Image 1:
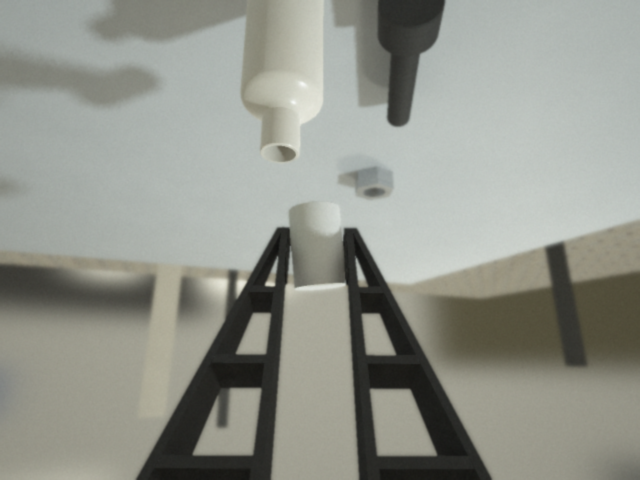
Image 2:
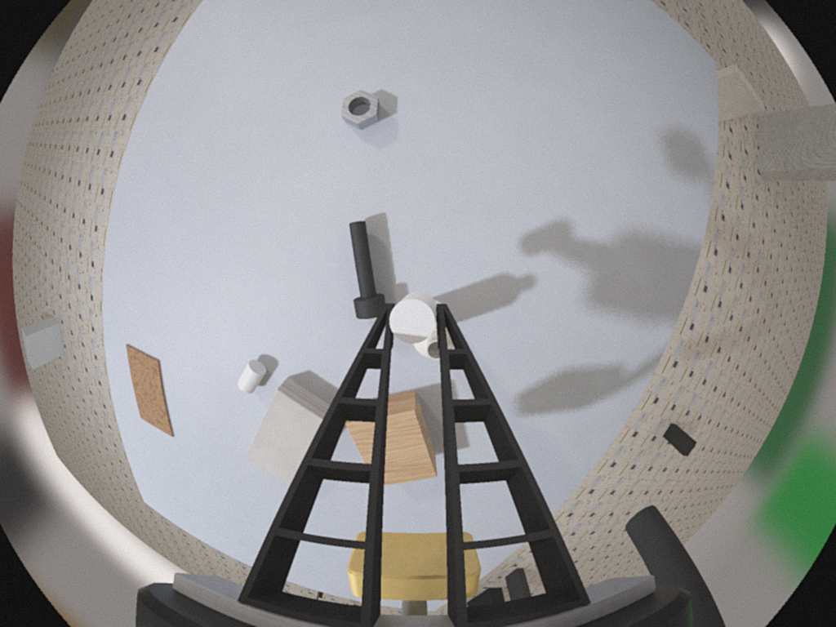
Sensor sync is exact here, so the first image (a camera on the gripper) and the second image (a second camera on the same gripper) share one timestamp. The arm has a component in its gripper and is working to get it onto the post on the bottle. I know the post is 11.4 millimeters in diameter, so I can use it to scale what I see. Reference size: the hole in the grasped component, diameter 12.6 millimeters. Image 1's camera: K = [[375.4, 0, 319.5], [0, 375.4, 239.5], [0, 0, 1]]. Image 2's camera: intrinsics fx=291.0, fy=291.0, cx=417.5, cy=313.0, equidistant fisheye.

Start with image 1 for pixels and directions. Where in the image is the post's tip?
(279, 154)
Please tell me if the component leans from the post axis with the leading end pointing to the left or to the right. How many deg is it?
left, 6 degrees
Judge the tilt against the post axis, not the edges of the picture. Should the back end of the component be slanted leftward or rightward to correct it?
It should be slanted leftward.
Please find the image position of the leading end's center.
(313, 209)
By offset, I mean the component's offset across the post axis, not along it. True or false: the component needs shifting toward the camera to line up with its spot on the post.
True
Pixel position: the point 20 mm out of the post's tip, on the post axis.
(277, 219)
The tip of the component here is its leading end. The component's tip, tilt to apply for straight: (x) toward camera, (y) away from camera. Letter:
y
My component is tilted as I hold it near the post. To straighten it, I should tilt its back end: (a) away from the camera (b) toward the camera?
b
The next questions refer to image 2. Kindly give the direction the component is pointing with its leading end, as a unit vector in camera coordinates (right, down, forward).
[0.09, -0.18, 0.98]
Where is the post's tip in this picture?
(436, 350)
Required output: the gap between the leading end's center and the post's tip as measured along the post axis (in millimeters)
7.7 mm
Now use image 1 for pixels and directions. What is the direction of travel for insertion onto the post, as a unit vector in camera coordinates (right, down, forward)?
[0.01, -0.96, 0.29]
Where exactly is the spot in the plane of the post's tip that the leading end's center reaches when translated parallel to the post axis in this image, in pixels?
(313, 188)
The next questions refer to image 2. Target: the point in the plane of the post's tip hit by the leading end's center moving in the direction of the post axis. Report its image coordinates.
(418, 306)
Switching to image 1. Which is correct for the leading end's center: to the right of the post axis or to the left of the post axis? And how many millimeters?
right, 11.0 mm
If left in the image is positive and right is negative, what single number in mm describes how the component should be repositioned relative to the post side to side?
+11.0 mm
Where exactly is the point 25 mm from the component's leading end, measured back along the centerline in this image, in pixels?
(320, 282)
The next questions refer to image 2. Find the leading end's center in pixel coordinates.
(418, 309)
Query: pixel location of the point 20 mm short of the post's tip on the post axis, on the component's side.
(439, 366)
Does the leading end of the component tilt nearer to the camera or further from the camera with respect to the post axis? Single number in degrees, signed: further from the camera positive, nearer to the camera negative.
4
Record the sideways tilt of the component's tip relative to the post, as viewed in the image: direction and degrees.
Right, 5°
